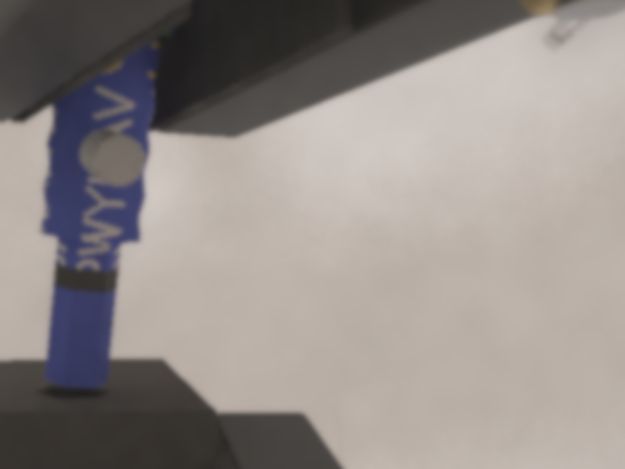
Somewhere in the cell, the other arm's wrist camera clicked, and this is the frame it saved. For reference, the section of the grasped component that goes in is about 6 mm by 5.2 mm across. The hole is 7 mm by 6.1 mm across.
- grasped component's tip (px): (76, 381)
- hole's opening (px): (73, 391)
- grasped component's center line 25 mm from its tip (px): (101, 116)
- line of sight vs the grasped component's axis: 77°
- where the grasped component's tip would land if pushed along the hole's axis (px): (75, 397)
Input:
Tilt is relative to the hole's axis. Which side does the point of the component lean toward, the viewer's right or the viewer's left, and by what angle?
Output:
The viewer's left, 5°
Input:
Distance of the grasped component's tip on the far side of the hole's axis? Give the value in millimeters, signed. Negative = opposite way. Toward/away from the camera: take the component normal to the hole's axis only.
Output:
-3
